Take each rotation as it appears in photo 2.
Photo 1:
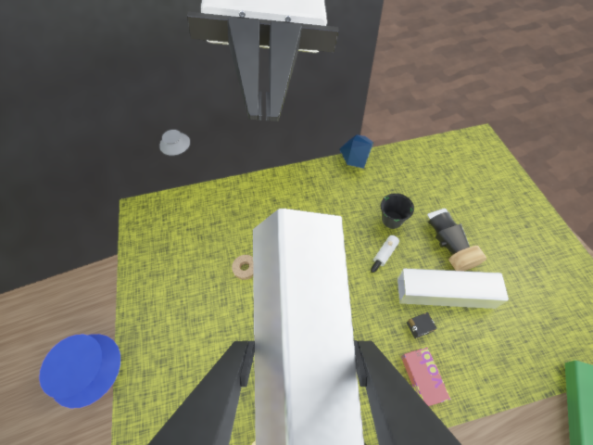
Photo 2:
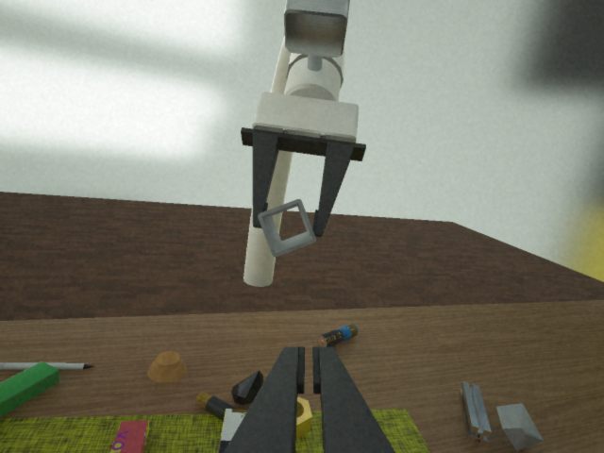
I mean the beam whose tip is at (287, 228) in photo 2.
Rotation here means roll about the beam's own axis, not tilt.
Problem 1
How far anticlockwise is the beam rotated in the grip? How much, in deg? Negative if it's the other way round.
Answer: 28.8
